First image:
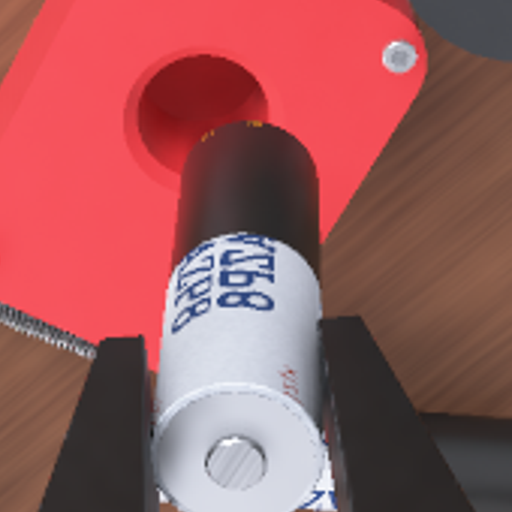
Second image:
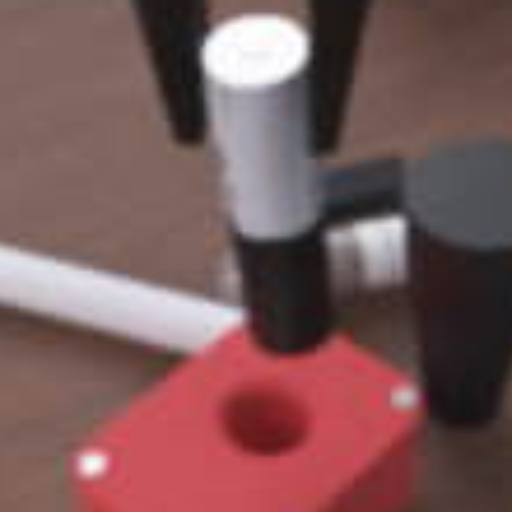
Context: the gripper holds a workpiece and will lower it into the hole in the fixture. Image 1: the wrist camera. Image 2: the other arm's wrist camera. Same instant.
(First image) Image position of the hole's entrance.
(204,123)
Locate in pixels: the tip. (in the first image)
(250,182)
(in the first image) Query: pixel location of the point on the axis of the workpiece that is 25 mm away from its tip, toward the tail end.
(245,273)
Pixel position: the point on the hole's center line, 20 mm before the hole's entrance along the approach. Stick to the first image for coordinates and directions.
(209,180)
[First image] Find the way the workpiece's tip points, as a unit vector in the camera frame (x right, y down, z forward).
[-0.02, -0.54, 0.84]
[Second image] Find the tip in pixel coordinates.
(292,327)
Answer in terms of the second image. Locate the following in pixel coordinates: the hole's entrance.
(268,417)
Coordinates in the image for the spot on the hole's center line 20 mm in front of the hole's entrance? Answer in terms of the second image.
(265,352)
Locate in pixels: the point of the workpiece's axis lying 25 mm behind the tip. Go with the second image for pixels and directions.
(279,233)
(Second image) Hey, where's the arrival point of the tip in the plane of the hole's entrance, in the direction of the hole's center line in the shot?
(294,412)
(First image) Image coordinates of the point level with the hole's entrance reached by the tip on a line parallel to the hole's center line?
(240,107)
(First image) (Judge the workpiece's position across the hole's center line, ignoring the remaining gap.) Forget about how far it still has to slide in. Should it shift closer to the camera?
No
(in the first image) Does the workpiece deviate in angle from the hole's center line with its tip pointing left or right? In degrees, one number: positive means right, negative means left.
4
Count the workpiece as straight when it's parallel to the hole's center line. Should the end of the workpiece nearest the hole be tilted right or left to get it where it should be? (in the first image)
left
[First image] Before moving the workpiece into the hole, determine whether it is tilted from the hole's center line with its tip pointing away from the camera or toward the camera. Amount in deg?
1 deg toward
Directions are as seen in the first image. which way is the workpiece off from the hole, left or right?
right
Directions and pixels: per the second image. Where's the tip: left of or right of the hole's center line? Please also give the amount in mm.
5.6 mm right
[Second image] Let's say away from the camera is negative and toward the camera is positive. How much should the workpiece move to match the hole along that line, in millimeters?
+1.0 mm
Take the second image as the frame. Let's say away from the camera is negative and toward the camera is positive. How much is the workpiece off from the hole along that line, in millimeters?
-1.0 mm
